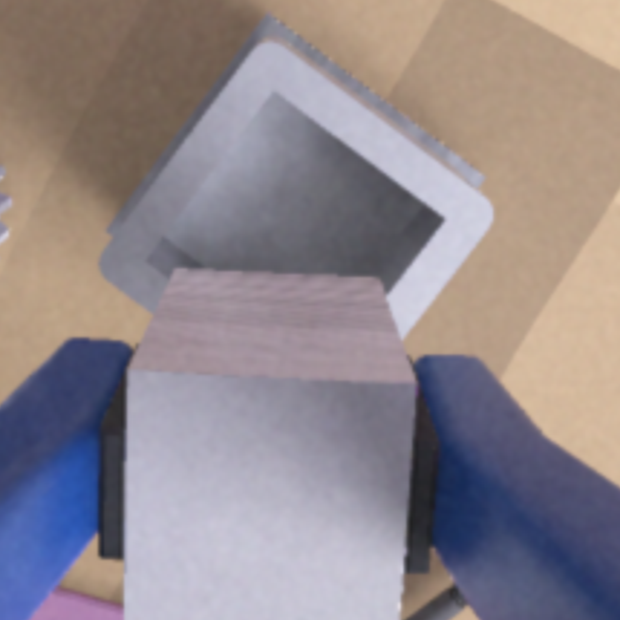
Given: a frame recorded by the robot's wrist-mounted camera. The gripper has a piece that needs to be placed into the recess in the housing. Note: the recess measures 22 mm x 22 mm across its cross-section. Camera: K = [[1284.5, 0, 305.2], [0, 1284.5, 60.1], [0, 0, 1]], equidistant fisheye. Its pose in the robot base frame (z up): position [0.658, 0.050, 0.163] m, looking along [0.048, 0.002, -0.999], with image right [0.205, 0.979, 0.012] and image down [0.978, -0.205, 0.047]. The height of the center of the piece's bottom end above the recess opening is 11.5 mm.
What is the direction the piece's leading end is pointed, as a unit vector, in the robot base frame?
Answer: [0.02, 0.00, -1.00]
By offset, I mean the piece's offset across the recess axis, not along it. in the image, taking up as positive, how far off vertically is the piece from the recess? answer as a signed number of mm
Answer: -10 mm
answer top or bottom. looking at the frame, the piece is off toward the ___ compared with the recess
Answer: bottom
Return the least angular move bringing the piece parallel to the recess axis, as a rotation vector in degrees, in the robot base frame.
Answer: [0, 1, 0]
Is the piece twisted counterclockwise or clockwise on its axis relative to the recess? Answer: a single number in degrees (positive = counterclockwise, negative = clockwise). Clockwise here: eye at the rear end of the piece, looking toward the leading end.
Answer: 34
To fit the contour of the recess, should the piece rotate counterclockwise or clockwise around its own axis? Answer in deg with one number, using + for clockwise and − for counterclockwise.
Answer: 34
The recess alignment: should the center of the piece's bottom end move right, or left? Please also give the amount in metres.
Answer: right, 0.002 m
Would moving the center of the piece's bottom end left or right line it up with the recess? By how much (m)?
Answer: right, 0.002 m
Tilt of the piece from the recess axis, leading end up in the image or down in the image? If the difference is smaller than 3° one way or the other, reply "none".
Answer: none
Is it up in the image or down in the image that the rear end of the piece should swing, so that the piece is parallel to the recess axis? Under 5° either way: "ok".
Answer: ok
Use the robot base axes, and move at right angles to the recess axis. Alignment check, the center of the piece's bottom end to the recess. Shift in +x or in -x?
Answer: -x
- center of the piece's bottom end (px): [272, 371]
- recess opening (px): [295, 241]
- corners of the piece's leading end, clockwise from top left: [175, 268], [379, 277], [367, 469], [169, 460]
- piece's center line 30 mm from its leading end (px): [267, 480]
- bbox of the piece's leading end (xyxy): [169, 268, 379, 469]
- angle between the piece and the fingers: 1°
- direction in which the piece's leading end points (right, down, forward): [-0.01, -0.03, 1.00]
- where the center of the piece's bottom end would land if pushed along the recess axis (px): [274, 340]
